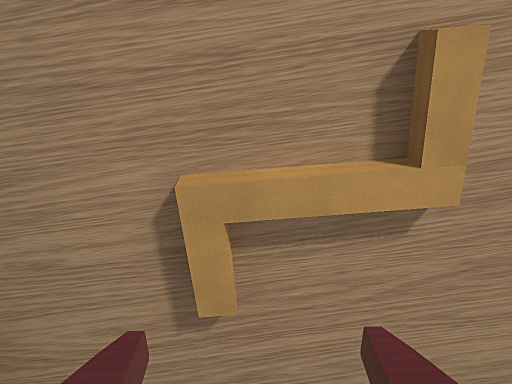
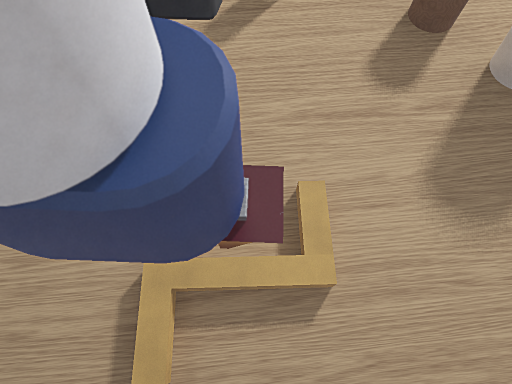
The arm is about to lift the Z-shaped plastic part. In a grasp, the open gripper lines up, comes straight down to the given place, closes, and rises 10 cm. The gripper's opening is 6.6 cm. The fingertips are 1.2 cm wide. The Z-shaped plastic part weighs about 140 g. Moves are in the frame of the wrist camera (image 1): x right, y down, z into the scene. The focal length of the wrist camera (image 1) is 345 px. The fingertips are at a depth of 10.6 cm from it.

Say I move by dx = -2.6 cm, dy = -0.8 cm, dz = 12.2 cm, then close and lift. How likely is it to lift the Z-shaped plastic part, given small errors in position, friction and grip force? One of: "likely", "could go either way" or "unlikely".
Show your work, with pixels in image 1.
Open fingertips: (166, 250) and (266, 248)
Their height above the table: 1.0 cm
Way in: clear.
The fingers overlap it by 1.0 cm from their tips.
Width at the pads: 2.6 cm
Once gripped, the pads press on it about 5° from head-on.
Weight: about 140 g
Center of mass: (316, 190), 8.0 cm horizontally from the middle of where it's gripped
The pads can hold that.
Answer: likely

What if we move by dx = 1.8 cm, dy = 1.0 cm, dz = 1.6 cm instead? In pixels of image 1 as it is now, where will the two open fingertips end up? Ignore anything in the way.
(211, 352) and (397, 348)

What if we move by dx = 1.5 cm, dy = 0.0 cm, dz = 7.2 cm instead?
(221, 281) and (348, 279)
